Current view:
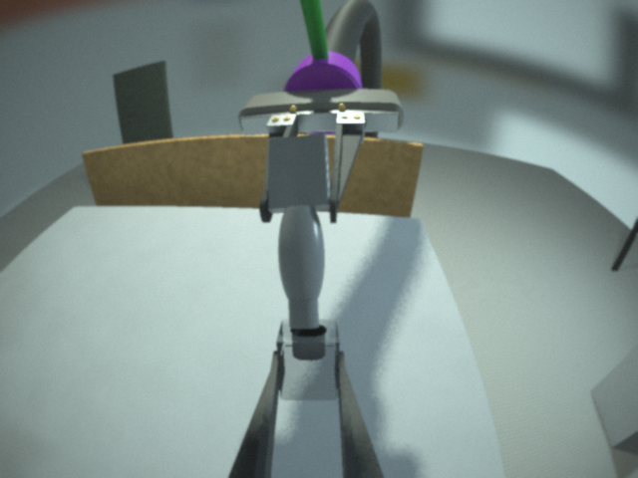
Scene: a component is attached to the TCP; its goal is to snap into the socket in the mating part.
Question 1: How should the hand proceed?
Tilt the component's tail end 18.6° toward the viewer, pivoting on its leading end. Turn it 7.1° anticlockwise, as seen from its tail end. Shift the component 1.8 mm to the right. Then push it straight in.

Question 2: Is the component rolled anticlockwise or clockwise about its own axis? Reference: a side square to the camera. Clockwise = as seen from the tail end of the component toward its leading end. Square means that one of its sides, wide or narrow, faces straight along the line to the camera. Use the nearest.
Clockwise

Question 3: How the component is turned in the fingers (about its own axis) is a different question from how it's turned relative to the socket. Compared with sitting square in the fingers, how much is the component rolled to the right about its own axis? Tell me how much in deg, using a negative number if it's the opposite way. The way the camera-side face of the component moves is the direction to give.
-0.7
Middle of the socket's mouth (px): (308, 329)
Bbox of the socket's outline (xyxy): [291, 324, 325, 336]
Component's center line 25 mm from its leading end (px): (301, 269)
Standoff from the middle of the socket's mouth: 1.7 mm
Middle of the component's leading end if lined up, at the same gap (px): (308, 326)
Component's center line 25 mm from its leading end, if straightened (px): (303, 271)
